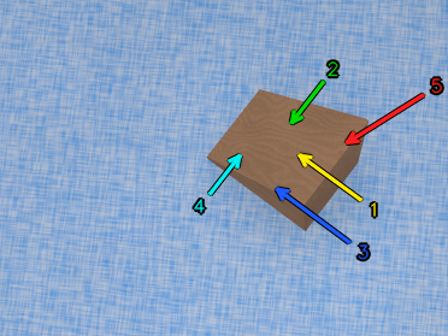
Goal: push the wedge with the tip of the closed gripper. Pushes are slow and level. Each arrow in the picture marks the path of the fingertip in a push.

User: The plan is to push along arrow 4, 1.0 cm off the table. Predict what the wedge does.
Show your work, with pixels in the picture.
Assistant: The push goes from (210, 193) to (239, 156).
In the picture, it goes mostly up.
The center of mass is at (295, 159). Projected to the push's height, it's at (296, 164).
The push's line passes left of the center of mass.
Pushing up, left of the center of mass, turns it clockwise.
Answer: It slides, and turns clockwise by about 20° (seen from above).
